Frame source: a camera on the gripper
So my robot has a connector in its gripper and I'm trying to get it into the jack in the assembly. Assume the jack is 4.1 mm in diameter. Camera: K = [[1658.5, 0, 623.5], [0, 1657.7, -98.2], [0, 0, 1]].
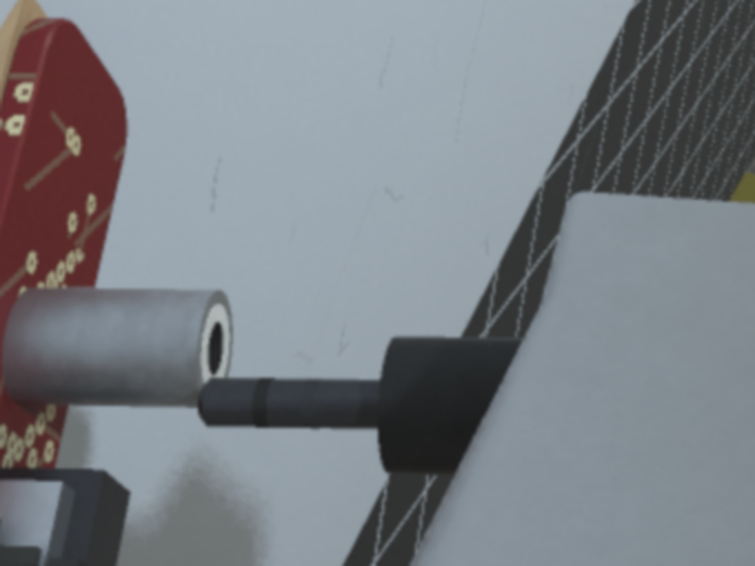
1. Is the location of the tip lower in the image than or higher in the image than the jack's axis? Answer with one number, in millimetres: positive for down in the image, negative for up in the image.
3.9
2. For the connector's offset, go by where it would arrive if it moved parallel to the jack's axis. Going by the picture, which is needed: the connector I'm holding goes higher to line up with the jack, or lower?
higher
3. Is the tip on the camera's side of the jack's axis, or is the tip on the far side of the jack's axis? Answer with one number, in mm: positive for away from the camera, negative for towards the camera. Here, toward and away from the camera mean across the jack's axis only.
-6.7
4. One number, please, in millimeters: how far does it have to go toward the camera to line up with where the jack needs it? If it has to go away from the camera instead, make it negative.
-6.7 mm
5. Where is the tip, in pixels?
(203, 401)
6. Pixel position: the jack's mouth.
(215, 348)
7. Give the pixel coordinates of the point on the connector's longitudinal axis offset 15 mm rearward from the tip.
(405, 404)
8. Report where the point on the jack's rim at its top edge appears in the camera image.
(217, 321)
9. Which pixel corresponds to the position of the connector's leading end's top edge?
(204, 384)
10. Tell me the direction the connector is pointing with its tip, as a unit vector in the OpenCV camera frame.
[-1.00, 0.01, 0.08]
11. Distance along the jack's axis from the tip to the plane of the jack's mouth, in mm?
1.5 mm
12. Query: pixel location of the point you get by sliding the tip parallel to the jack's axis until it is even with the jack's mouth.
(183, 401)
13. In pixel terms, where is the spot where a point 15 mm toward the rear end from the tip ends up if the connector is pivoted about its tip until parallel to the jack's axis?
(406, 405)
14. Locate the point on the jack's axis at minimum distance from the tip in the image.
(234, 348)
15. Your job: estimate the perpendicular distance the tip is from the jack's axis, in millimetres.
7.7
